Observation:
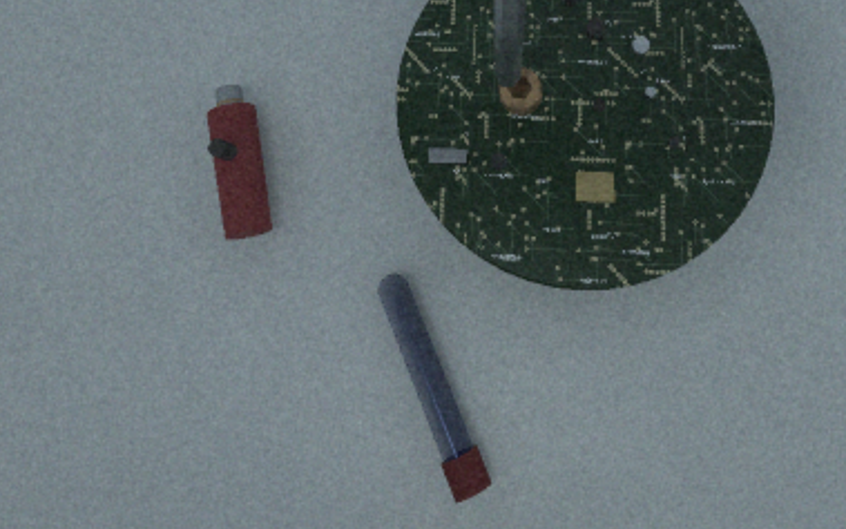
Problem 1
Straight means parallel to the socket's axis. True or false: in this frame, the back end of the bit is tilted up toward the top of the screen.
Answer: True
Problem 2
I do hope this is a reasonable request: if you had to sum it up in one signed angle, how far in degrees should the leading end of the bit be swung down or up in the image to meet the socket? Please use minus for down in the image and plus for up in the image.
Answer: +5°
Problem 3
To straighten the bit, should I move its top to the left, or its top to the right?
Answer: Top to the left
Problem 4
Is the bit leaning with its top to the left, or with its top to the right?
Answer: Top to the right
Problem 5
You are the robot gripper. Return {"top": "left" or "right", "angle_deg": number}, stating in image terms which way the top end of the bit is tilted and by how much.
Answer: {"top": "right", "angle_deg": 4}
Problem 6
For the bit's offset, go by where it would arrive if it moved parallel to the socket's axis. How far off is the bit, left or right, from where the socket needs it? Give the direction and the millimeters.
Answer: 2 mm left
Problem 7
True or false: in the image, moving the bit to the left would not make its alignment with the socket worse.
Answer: False
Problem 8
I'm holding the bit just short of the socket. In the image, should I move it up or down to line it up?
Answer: up
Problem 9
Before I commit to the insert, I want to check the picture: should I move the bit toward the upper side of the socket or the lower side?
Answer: Move it toward the upper side in the picture.
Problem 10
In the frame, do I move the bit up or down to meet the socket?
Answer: up
